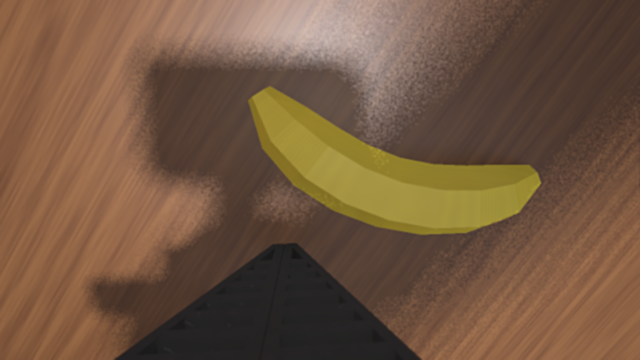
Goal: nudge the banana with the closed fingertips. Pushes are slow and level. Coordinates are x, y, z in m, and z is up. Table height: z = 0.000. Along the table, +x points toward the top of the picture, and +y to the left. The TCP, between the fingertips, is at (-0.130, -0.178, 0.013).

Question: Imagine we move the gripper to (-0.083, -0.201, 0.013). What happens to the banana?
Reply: It slides, and turns clockwise by about 30° (seen from above).

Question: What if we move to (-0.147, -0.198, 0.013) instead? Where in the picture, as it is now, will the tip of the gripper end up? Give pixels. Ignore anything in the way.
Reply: (335, 295)

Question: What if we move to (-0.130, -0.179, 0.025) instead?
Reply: (286, 273)

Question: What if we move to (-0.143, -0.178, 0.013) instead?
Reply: (287, 289)
